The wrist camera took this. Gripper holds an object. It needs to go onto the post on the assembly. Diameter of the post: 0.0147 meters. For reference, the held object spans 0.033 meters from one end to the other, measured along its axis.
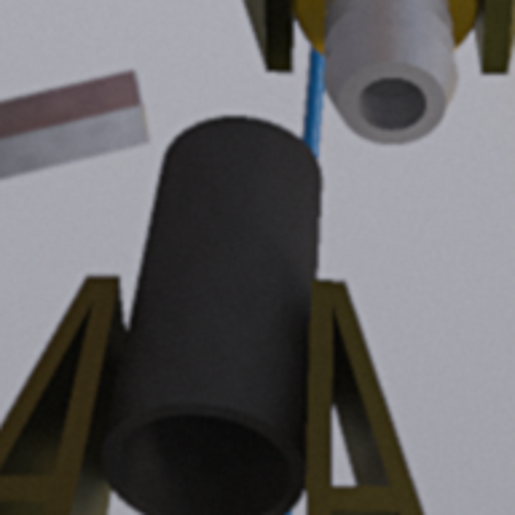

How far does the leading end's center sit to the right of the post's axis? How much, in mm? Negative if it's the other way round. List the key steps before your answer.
Leading end at (241, 174), post at (392, 104)
Gap along the axis ≈ 0.5 mm
Pushed straight on, it lands at (242, 171)
Its miss has a component of 148.6 px to the left
Scale that way ≈ 9.26 px/mm
Offset = 148.6 / 9.26 = 16.0 mm
Answer: -16.0
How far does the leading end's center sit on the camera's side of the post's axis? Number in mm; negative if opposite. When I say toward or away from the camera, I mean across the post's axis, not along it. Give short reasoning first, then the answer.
Leading end at (241, 174), post at (392, 104)
Gap along the axis ≈ 0.5 mm
Pushed straight on, it lands at (242, 171)
Its miss has a component of 72.1 px further from the camera
Scale that way ≈ 7.05 px/mm
Offset = 72.1 / 7.05 = 10.2 mm
Answer: -10.2
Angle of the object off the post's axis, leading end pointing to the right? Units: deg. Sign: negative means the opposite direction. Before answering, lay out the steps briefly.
Leading end at (241, 174)
30 mm back along its center line: (208, 434)
If it were straight, that would be at (218, 430)
The difference has a component of 10.5 px to the left
At about 11.35 px/mm, that's 10.5 / 11.35 = 0.9 mm
Its back end leans asin(0.9 / 30) = 2° that way, so its leading end points to the right
Answer: 2
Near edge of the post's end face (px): (394, 61)
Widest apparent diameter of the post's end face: 108 px
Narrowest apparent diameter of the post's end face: 83 px
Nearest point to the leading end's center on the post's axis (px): (392, 107)
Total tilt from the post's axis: 2°
